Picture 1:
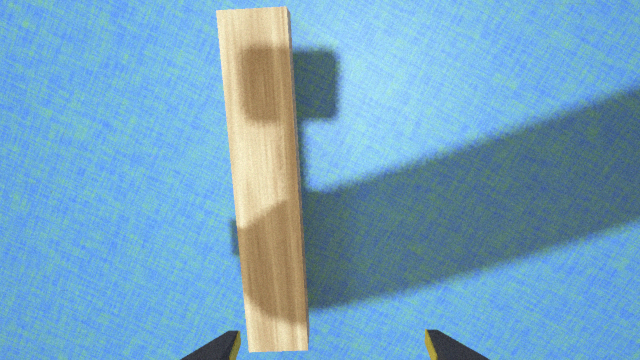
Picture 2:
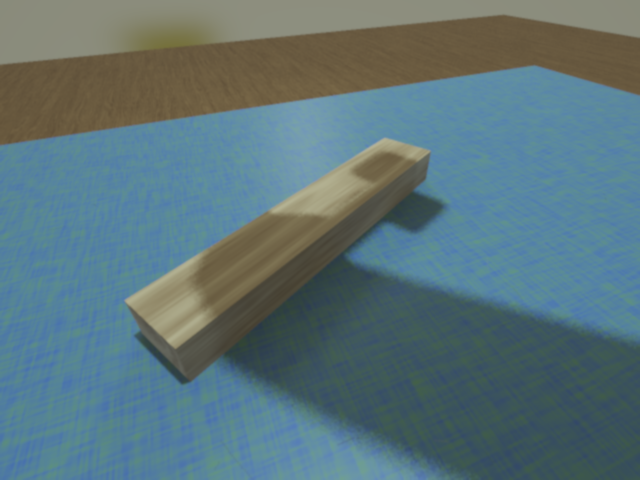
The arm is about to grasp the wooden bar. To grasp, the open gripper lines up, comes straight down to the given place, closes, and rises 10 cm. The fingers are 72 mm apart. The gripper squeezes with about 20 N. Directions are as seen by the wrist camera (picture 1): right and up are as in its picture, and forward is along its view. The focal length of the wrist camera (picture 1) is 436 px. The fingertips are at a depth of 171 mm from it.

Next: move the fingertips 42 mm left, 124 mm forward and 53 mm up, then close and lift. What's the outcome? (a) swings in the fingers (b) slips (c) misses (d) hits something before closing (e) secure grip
c

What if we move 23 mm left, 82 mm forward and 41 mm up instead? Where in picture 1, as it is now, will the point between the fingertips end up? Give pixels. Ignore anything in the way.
(288, 214)

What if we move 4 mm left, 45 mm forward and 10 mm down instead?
(321, 324)

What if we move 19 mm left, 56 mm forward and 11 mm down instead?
(293, 317)

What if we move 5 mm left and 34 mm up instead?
(320, 249)

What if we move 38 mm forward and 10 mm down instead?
(330, 328)
